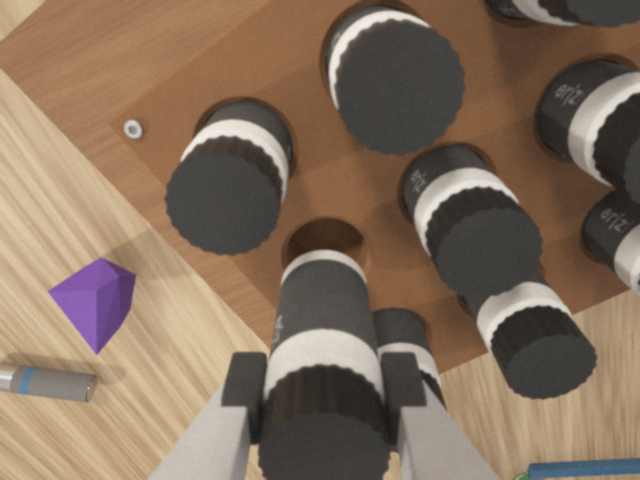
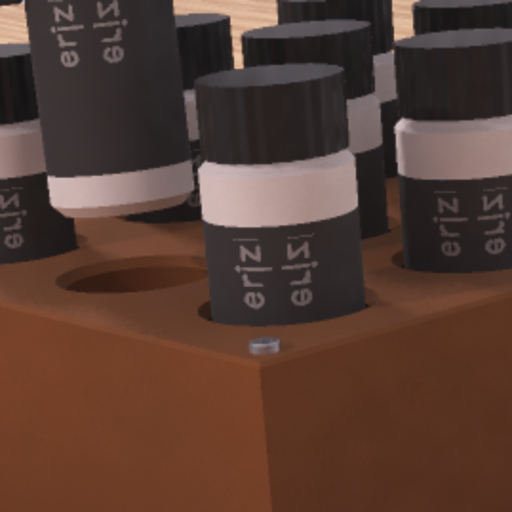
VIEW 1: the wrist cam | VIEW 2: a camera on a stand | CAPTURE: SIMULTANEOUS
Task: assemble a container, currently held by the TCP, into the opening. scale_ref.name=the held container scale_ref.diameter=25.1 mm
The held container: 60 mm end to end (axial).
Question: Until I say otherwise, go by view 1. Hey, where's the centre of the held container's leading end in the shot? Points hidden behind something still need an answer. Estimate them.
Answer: [323, 284]
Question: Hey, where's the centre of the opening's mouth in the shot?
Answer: [327, 256]
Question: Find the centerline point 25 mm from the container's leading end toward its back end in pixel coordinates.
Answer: [323, 337]
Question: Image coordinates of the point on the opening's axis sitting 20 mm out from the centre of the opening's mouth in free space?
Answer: [328, 294]
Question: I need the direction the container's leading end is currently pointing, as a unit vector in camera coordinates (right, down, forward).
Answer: [0.00, -0.44, 0.90]
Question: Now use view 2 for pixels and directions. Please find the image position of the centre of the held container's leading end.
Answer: [124, 207]
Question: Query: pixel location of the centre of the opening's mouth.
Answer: [138, 273]
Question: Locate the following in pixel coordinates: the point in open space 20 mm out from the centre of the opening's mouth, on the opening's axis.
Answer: [126, 160]
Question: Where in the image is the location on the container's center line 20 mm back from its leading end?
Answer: [109, 91]
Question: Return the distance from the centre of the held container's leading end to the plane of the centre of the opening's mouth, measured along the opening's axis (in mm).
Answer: 12.2 mm
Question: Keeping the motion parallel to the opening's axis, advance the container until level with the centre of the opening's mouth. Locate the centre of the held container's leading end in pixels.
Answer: [131, 276]
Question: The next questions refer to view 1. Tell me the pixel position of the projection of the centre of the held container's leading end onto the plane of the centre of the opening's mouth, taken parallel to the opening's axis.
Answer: [323, 262]
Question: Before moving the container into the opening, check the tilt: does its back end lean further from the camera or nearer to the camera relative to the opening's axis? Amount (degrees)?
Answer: nearer, 4°
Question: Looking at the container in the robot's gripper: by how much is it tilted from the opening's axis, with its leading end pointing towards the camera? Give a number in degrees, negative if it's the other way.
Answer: -4
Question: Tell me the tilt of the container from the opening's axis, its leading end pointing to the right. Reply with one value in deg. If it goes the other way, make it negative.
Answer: 1
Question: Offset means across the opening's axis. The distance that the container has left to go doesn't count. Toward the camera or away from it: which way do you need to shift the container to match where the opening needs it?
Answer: Toward
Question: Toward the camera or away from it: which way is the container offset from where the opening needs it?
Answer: Away
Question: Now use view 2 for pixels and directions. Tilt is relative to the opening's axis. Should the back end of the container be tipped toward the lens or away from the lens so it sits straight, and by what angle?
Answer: Toward the lens, 4°
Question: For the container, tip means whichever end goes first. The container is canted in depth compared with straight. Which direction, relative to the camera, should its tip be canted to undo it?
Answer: Away from the camera
